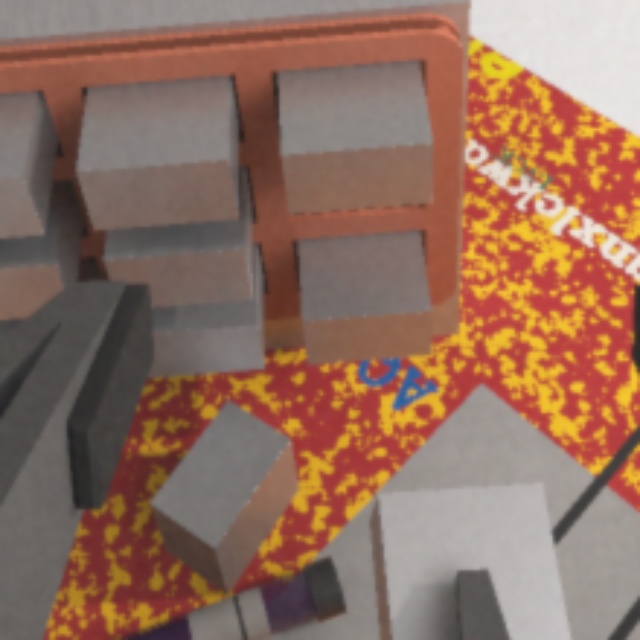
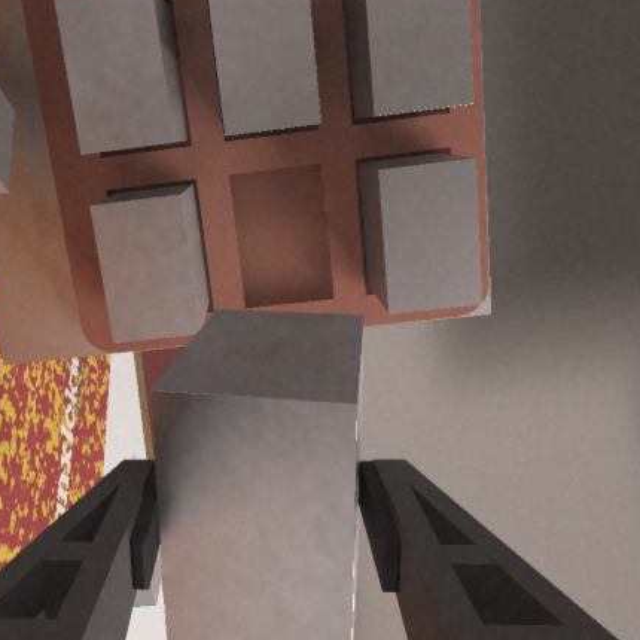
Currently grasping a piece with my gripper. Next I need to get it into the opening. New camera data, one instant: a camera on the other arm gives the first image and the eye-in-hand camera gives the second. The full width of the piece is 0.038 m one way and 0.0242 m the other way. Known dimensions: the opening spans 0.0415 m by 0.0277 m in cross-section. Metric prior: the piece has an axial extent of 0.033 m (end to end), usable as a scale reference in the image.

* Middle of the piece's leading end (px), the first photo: [453, 502]
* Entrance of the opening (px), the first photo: [356, 186]
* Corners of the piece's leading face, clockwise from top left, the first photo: [378, 493], [542, 482], [522, 510], [369, 520]
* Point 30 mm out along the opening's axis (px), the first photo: [364, 273]
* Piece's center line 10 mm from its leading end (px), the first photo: [459, 548]
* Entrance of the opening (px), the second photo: [282, 238]
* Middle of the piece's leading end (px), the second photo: [289, 418]
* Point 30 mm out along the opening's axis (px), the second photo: [286, 256]
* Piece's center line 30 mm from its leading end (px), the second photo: [258, 524]
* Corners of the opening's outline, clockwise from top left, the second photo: [228, 174], [321, 163], [334, 298], [244, 308]
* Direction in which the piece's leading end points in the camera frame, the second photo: [0.23, -0.25, 0.94]
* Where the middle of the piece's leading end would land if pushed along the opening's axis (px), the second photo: [274, 289]
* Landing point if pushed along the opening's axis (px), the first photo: [409, 190]
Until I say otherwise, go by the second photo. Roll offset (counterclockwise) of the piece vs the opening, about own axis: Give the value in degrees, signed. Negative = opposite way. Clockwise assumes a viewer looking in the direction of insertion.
-5.6
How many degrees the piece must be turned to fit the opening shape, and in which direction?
5.6° counterclockwise
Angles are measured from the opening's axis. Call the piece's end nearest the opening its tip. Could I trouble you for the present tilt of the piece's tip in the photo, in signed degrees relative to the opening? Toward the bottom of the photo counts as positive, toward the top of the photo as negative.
-1.7°
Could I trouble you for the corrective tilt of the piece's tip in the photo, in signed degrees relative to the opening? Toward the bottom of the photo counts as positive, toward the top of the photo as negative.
+1.7°
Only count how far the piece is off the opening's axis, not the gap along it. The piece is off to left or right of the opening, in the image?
Left
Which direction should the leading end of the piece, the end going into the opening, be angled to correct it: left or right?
left
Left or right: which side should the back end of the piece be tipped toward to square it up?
Right
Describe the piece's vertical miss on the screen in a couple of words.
Too far down
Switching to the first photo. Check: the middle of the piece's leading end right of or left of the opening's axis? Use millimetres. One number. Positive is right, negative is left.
15.4
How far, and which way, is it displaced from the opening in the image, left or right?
15.4 mm right
